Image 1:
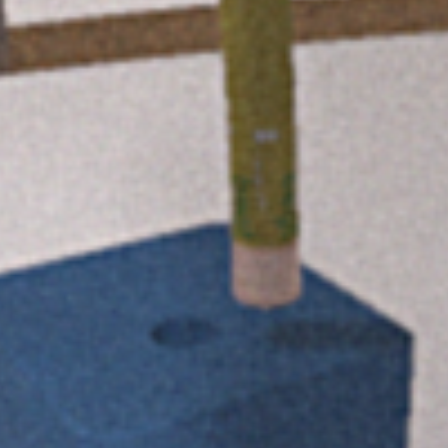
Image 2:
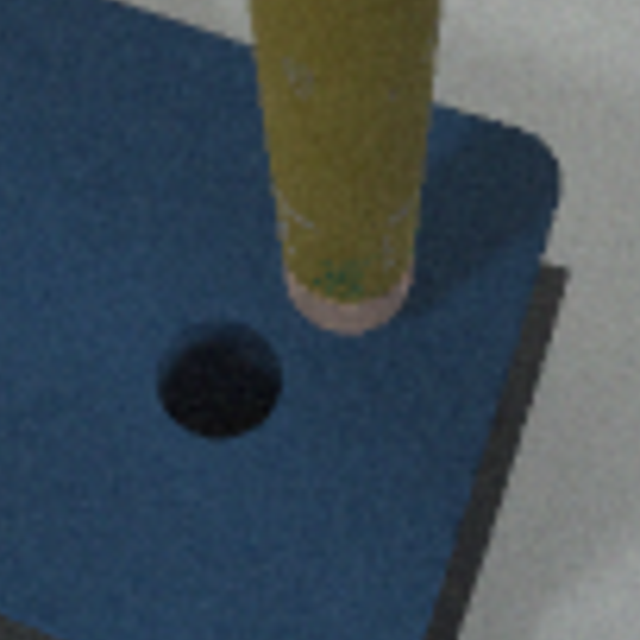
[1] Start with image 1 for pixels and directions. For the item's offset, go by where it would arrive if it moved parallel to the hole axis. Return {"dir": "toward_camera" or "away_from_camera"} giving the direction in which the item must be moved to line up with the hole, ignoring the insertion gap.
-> {"dir": "away_from_camera"}

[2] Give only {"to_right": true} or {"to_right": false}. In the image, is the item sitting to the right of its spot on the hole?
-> {"to_right": true}

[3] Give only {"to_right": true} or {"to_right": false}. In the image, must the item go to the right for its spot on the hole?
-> {"to_right": false}

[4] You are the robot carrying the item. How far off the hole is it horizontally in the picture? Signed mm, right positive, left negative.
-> +16 mm
